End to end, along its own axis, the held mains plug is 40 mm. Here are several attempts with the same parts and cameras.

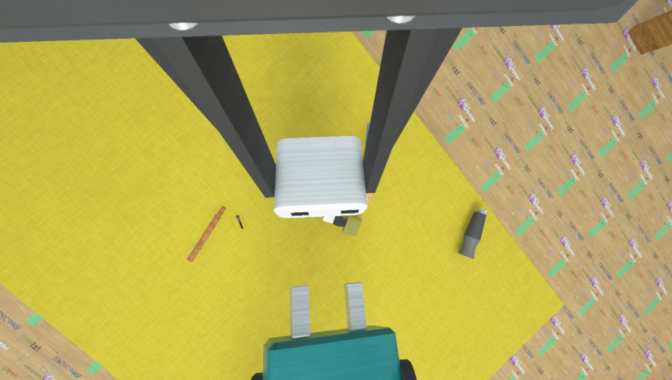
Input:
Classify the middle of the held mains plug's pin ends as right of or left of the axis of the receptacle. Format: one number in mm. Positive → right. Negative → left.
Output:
0
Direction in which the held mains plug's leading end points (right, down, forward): [-0.08, -0.92, 0.38]
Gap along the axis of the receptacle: 30 mm

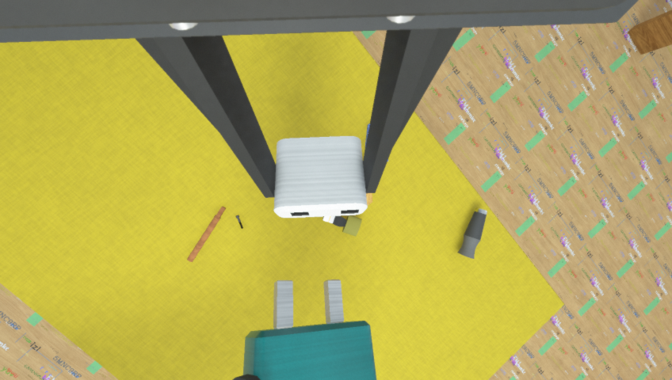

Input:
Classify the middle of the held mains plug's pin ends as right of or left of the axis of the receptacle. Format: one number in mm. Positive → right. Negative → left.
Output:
-7
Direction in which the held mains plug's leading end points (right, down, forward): [-0.08, -0.90, 0.43]
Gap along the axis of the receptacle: 28 mm

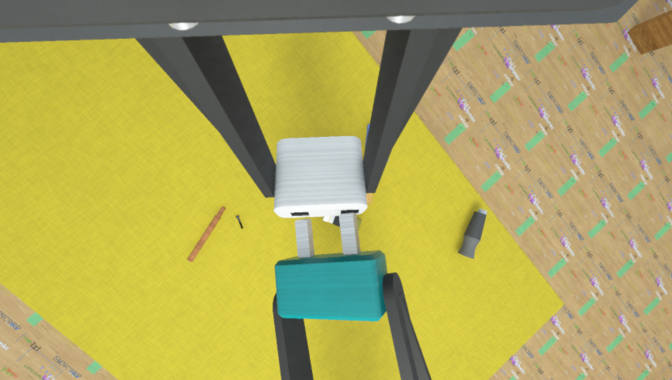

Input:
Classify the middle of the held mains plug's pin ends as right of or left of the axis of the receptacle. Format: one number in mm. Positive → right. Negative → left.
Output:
0

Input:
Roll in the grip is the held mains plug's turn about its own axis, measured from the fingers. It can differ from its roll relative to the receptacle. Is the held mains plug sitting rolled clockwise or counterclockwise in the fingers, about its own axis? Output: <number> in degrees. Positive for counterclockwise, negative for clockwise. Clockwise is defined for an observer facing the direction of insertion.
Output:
1
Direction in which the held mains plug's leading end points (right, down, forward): [-0.11, -0.98, 0.15]
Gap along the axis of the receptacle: 2 mm

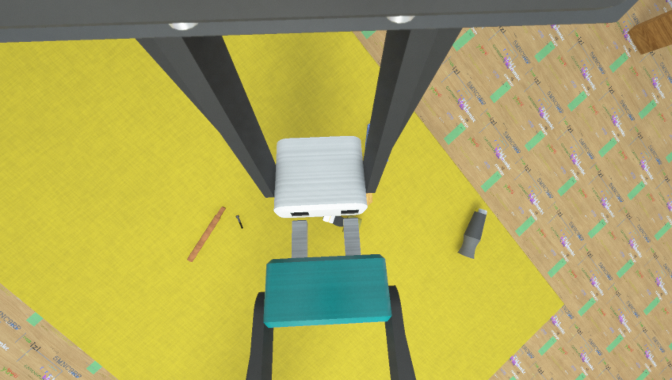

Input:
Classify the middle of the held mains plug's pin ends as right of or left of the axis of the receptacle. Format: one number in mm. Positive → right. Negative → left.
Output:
0

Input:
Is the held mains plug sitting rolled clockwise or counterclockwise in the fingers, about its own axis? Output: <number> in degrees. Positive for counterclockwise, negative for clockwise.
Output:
0
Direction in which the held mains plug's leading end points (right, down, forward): [-0.05, -0.92, 0.38]
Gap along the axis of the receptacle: 3 mm

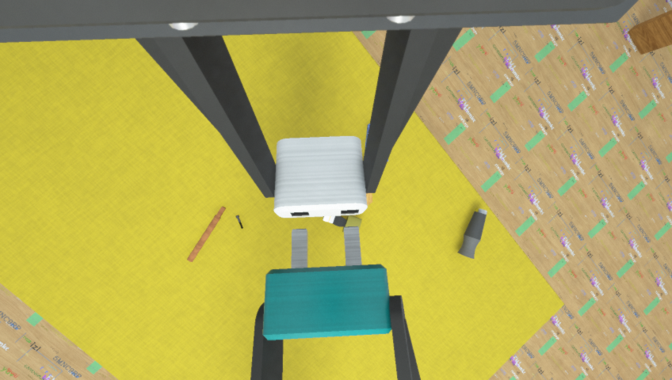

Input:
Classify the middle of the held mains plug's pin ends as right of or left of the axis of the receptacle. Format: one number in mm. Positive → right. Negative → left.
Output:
0

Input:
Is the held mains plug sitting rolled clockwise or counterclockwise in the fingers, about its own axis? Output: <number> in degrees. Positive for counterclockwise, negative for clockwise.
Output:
-16
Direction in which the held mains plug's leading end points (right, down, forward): [-0.05, -0.92, 0.38]
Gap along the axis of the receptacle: 7 mm

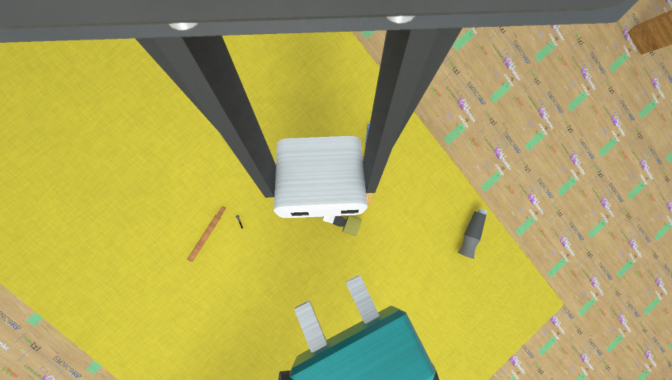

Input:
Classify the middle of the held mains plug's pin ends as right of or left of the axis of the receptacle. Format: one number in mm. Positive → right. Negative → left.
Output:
0
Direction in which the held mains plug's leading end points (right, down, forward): [-0.43, -0.86, 0.28]
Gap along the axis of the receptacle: 32 mm

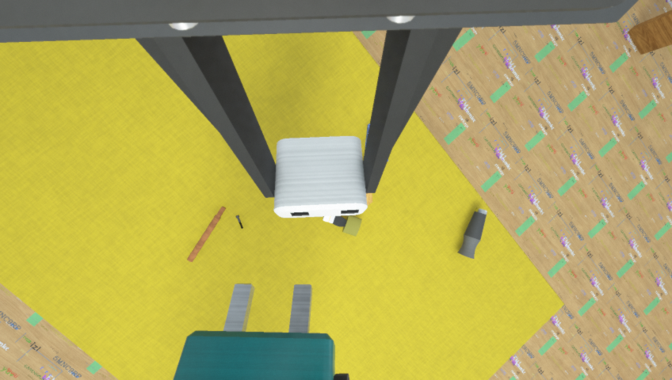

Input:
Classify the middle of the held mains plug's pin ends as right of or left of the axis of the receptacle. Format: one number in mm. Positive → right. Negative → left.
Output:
-20
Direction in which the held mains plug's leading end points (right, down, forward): [0.02, -0.80, 0.60]
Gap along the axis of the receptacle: 29 mm
